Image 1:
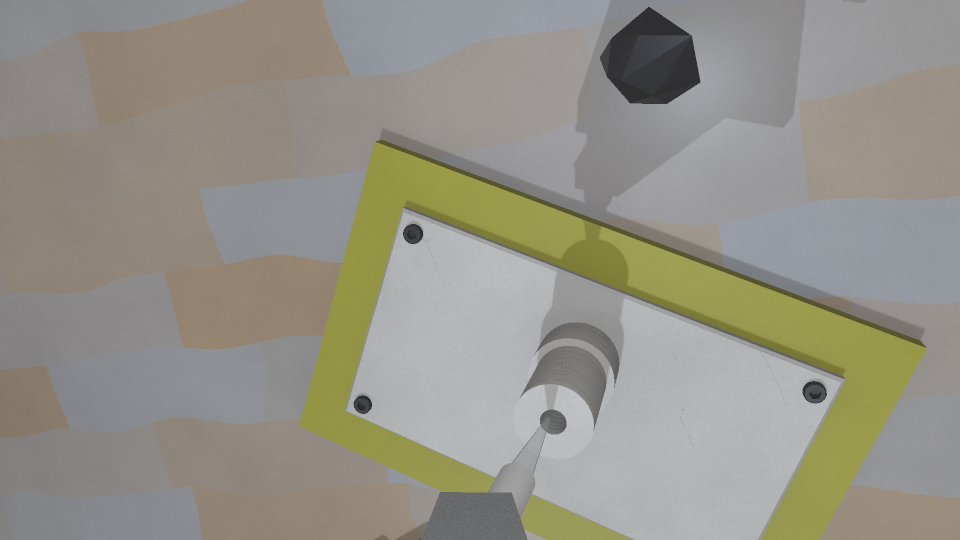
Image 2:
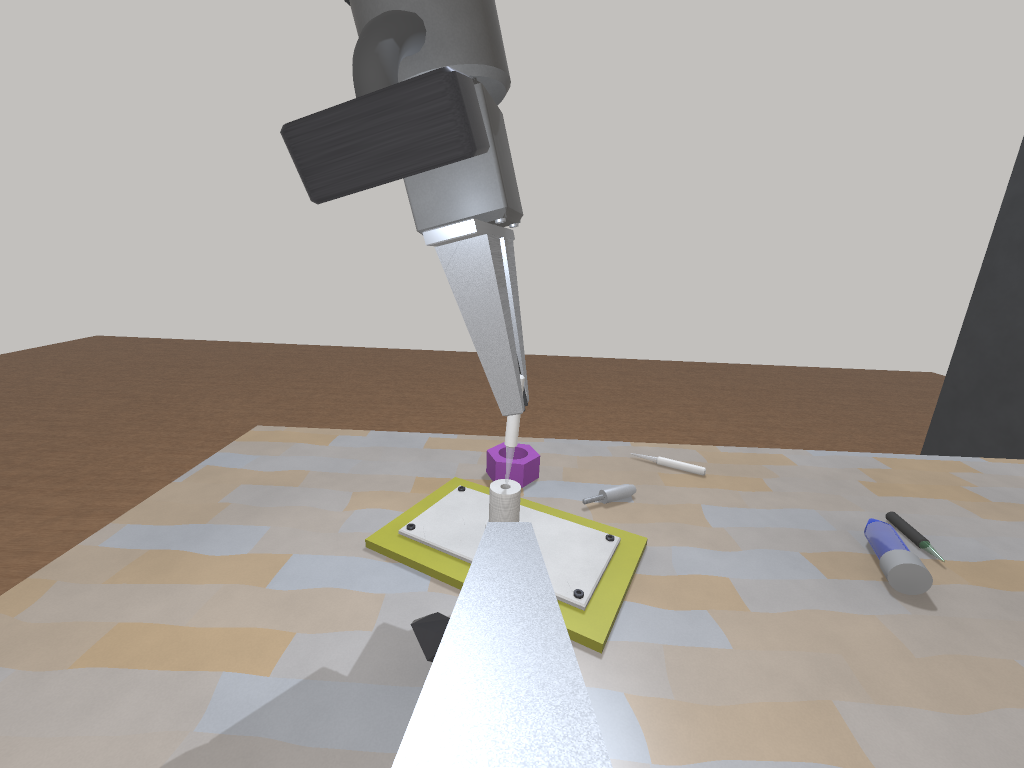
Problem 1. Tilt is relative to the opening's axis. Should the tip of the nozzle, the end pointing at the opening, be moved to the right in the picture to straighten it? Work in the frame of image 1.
No

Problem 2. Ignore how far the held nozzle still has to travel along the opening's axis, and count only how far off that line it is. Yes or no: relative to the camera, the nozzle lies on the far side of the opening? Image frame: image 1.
No

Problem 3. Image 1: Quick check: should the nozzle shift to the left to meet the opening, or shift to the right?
It should shift to the right.

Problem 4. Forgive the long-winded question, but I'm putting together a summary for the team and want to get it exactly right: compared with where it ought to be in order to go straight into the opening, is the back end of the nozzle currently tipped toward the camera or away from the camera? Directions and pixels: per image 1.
Away

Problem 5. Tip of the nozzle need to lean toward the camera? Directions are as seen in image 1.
No

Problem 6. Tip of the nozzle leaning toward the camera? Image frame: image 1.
Yes
